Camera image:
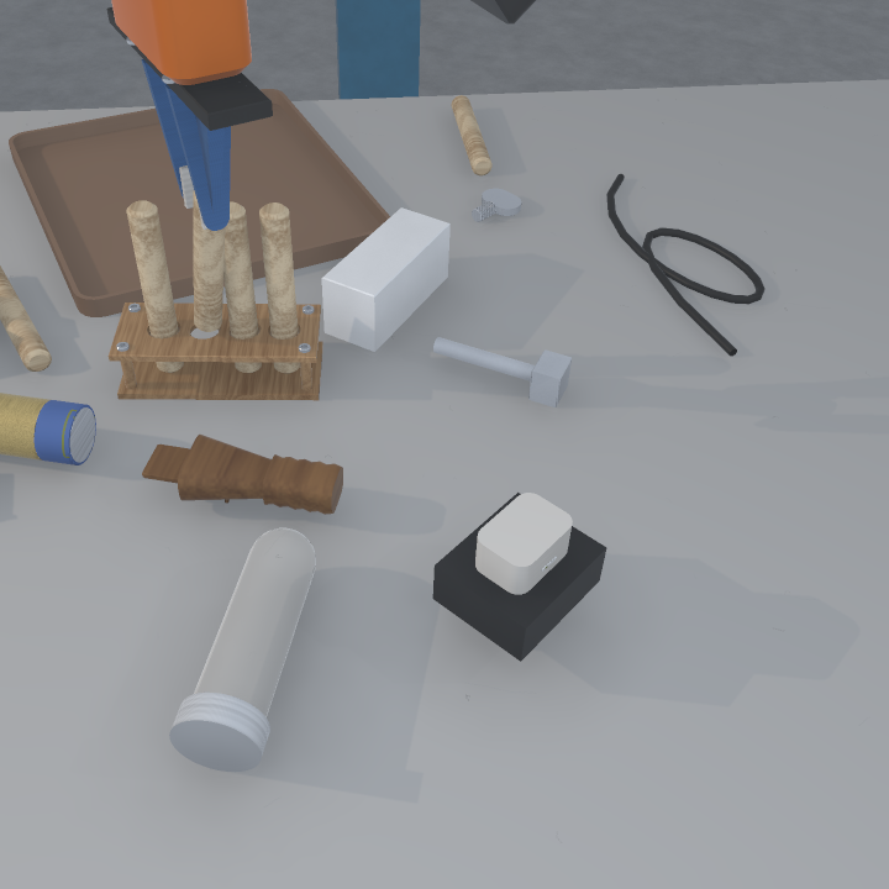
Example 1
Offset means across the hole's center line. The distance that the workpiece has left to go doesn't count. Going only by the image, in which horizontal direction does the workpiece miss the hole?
Rightward

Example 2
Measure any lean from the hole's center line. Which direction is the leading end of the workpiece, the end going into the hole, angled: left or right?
left

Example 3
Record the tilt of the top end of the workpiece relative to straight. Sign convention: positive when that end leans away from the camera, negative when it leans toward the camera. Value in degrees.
-18°

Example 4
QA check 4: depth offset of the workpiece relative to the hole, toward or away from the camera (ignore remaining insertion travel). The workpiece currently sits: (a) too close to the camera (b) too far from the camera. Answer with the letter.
a
